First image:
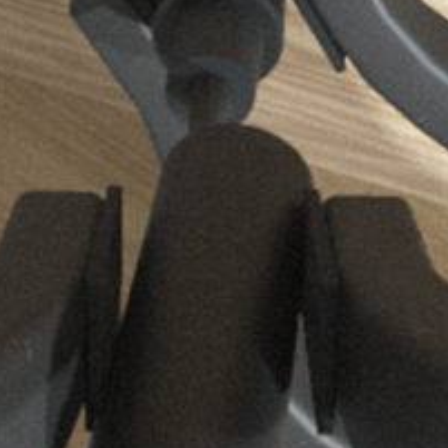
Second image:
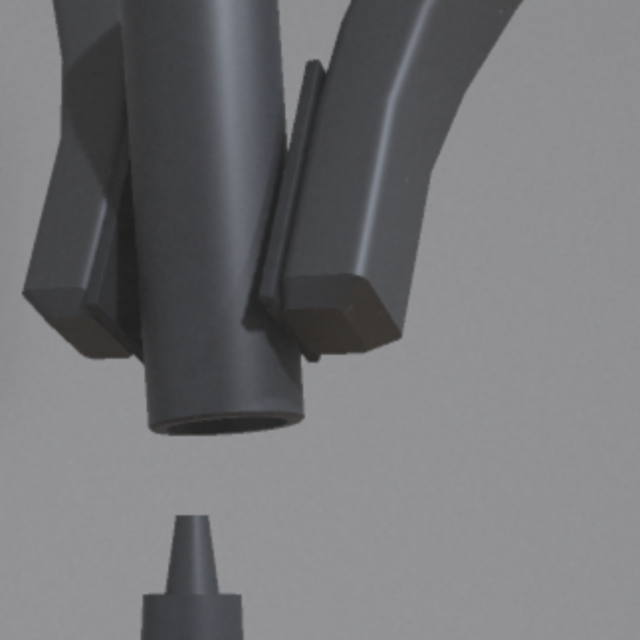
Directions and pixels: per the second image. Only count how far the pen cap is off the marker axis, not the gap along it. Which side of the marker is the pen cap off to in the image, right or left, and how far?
Right, 3 mm

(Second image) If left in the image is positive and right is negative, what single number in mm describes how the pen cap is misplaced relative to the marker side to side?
-3 mm

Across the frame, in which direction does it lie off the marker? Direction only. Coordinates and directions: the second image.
right

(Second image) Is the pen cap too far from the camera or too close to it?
Too close to the camera, by 2 mm.

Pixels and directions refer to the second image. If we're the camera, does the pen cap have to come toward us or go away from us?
away from us

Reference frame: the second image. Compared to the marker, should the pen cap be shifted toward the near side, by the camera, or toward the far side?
Toward the far side, 2 mm.

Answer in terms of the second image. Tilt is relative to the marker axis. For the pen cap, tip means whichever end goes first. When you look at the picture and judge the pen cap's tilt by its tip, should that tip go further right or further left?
The tip should go further left.
